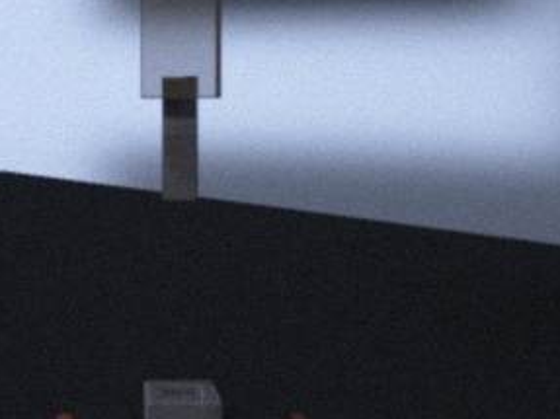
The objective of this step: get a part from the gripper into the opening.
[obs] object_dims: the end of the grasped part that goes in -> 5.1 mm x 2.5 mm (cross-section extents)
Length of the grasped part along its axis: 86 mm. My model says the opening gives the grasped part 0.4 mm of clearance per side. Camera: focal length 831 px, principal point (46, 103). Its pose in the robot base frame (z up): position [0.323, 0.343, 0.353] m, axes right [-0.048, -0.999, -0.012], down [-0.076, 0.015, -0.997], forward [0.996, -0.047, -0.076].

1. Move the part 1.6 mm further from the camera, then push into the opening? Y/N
No. That move goes the wrong way. Swing the part's tail end 2° nearer to the camera, pivoting on its lower end. Roll it 6° anticlockwise, as seen from its tail end. Move the part 1.6 mm nearer to the camera. Then push it straight in.
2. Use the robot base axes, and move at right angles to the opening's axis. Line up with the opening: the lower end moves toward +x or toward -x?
-x
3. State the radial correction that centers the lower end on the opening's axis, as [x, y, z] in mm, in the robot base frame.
[-1.6, 0.1, 0.0]
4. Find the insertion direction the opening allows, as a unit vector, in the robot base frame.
[0.00, 0.00, -1.00]
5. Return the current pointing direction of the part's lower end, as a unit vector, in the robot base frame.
[-0.03, 0.01, -1.00]
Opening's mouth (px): (181, 390)
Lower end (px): (179, 198)
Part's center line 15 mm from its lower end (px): (179, 95)
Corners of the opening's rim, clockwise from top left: (160, 386), (199, 385), (203, 395), (162, 395)
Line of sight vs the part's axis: 81°
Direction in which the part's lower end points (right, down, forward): [0.01, 1.00, 0.04]
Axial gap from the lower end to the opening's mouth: 27.9 mm
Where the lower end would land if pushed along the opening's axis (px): (179, 386)
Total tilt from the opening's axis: 2°
